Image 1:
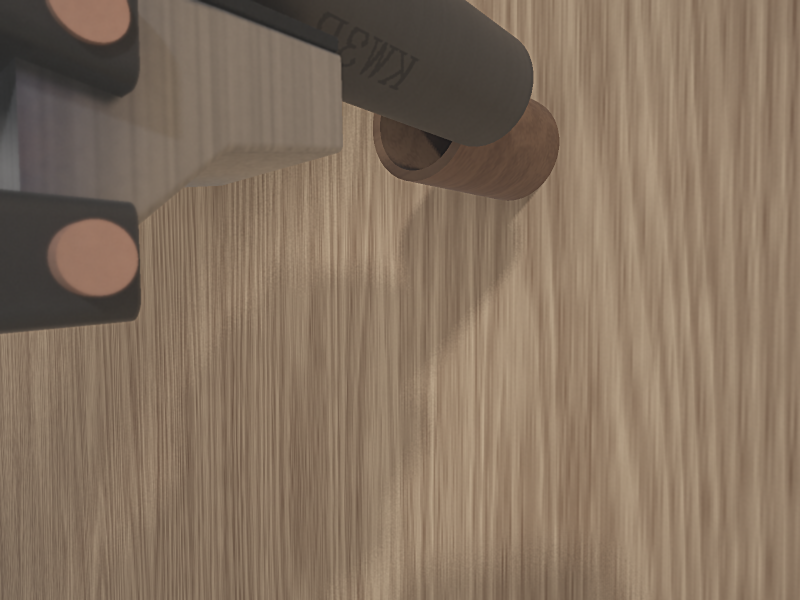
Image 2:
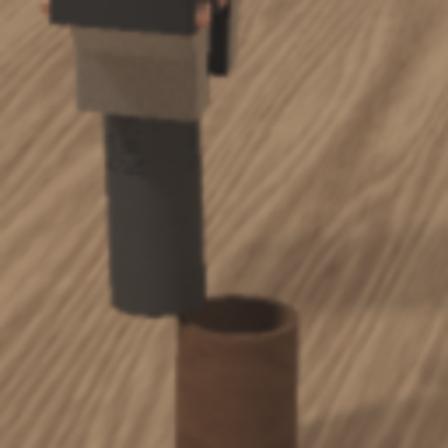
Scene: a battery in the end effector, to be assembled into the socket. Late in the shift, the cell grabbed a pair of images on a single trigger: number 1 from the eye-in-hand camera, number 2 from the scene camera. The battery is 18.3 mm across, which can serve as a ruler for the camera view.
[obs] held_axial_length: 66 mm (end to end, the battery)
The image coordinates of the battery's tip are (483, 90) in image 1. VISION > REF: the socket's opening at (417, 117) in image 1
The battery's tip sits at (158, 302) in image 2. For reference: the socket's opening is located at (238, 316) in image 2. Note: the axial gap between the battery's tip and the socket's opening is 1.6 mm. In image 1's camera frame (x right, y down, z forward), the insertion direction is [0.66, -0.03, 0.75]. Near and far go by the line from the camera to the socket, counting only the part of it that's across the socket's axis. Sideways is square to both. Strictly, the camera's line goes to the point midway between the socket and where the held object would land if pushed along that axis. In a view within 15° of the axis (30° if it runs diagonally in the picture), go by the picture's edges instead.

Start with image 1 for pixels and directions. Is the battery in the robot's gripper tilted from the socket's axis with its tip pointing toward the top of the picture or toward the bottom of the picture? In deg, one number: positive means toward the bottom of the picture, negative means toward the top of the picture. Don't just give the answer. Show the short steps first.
Tip at (483, 90)
30 mm back along its center line: (359, 24)
If it were straight, that would be at (351, 29)
The difference has a component of 6.7 px toward the top of the picture
At about 8.81 px/mm, that's 6.7 / 8.81 = 0.8 mm
Its back end leans asin(0.8 / 30) = 2° that way, so its tip points toward the bottom of the picture
Final answer: 2

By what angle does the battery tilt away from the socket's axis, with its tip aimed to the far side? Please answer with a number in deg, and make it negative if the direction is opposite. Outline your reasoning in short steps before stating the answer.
If it were straight, the battery would be seen about 37° from end-on
It's seen about 35° from end-on
Its back end leans 37 - 35 = 2° to the near side, so its tip points to the far side
Final answer: 2

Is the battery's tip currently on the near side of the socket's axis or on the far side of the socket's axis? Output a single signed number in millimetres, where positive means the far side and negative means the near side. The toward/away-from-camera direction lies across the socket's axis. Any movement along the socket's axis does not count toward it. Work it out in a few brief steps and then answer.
Image 1: tip at (483, 90), socket at (417, 117)
Image 2: tip at (158, 302), socket at (238, 316)
Let g be the gap along the axis, d the offset away from image 1's camera, and s the offset downward in image 1
s ≈ -8.1 mm
In image 1 it looks -8.9 mm out along the axis: 0.67 g + 0.74 d + 0.04 s = -8.9
In image 2 it looks 2.3 mm out along the axis: 0.93 g - 0.23 d + 0.27 s = 2.3
Solving: g = 1.6 mm, d = -13.0 mm
Final answer: -13.0
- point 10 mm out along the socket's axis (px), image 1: (381, 105)
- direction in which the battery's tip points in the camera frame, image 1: [0.62, -0.02, 0.78]
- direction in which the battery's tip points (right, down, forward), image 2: [0.04, 0.97, 0.23]
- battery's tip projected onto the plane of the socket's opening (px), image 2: (158, 310)
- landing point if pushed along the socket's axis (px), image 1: (488, 93)

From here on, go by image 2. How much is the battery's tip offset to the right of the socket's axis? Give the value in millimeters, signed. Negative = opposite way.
-15.1

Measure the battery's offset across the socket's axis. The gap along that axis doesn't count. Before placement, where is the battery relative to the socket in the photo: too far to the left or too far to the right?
It's too far to the left.
